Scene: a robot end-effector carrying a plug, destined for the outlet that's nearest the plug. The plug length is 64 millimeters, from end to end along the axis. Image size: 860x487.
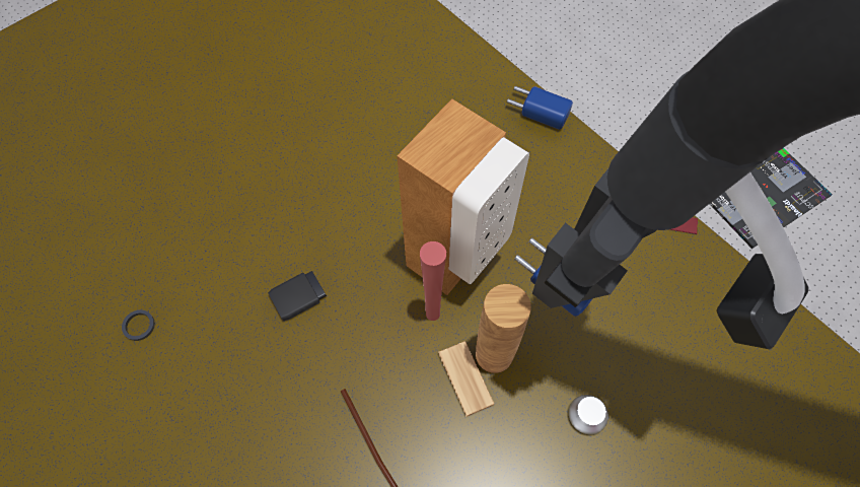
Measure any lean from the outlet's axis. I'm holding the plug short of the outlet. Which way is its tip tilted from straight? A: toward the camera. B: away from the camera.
A
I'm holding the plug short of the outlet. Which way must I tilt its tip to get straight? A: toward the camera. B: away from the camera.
B
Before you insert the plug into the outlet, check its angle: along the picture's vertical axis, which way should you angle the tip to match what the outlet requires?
Down
